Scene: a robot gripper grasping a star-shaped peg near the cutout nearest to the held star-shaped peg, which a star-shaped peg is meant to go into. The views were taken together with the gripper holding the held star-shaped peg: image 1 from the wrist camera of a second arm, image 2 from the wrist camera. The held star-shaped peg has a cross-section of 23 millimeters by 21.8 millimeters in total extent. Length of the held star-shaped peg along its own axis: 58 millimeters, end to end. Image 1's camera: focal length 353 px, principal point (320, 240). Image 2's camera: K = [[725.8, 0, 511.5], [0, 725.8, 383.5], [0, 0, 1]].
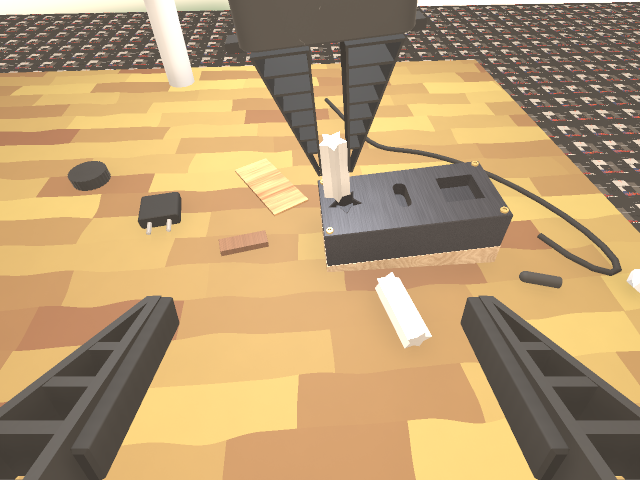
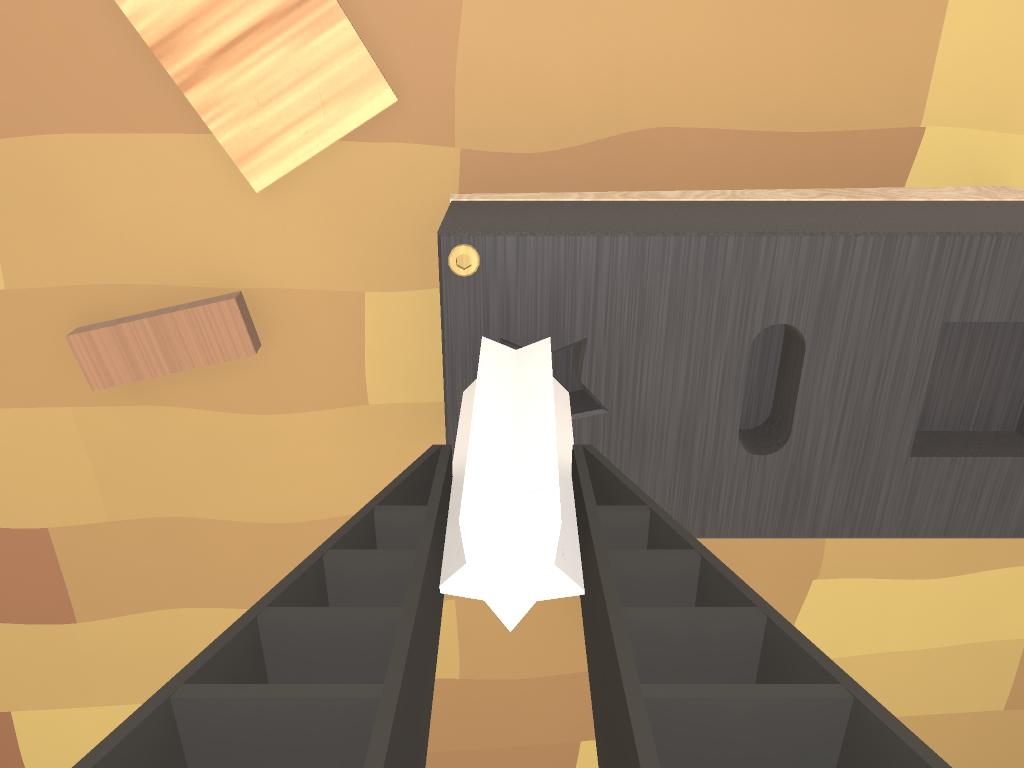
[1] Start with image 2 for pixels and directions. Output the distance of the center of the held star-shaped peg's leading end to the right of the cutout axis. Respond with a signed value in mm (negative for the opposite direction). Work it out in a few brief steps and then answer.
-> Tip at (516, 377), cutout at (542, 392)
Gap along the axis ≈ 5.9 mm
Pushed straight in, it lands at (515, 367)
Its miss has a component of 25.1 px to the left
Scale that way ≈ 4.47 px/mm
Offset = 25.1 / 4.47 = 5.6 mm
Answer: -5.6
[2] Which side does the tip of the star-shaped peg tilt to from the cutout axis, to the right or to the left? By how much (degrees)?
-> right, 1°
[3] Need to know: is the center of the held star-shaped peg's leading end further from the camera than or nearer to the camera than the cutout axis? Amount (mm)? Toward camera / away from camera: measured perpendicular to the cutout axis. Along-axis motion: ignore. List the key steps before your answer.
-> Image 2: tip at (516, 377), cutout at (542, 392)
Image 1: tip at (337, 192), cutout at (344, 201)
Let g be the gap along the axis, d the offset away from image 2's camera, and s the offset to the right in image 2
s ≈ -5.6 mm
In image 2 it looks -3.7 mm out along the axis: 0.41 g + 0.91 d + 0.04 s = -3.7
In image 1 it looks 8.1 mm out along the axis: 0.75 g - 0.66 d + 0.1 s = 8.1
Solving: g = 5.9 mm, d = -6.5 mm
Answer: nearer, 6.5 mm
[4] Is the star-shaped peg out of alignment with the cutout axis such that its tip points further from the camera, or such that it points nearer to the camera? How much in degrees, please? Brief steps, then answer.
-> Tip at (516, 377)
50 mm back along its center line: (511, 536)
If it were straight, that would be at (517, 507)
The difference has a component of 29.6 px further from the camera
At about 5.49 px/mm, that's 29.6 / 5.49 = 5.4 mm
Its rear end leans asin(5.4 / 50) = 6° that way, so its tip points nearer to the camera
Answer: nearer, 6°
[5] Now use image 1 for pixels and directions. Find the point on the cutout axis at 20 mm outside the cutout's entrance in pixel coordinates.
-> (343, 184)
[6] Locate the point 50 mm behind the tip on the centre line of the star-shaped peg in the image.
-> (333, 148)
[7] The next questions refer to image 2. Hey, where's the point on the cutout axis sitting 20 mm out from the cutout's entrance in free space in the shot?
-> (546, 433)
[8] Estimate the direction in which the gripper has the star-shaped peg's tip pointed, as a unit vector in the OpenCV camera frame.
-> [0.02, -0.50, 0.87]
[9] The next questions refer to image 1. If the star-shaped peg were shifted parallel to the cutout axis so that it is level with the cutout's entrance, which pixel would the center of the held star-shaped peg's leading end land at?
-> (337, 197)
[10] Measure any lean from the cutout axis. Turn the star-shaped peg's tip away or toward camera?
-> toward
